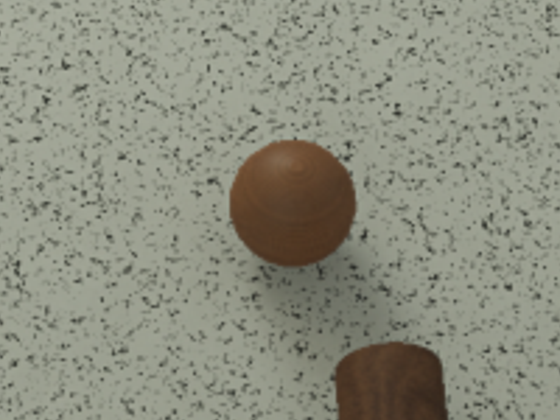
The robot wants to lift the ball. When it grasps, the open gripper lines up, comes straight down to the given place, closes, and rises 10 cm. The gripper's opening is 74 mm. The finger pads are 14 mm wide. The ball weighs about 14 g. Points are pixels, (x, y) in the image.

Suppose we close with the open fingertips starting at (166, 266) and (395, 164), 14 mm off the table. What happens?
It's held firmly, and lifts cleanly.
